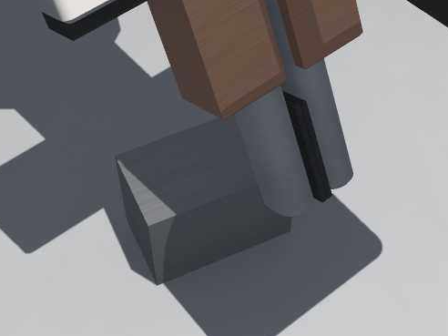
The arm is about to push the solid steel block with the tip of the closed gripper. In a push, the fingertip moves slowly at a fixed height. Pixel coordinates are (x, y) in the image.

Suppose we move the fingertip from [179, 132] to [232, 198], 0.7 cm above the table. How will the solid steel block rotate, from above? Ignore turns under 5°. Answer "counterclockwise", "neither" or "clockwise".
clockwise
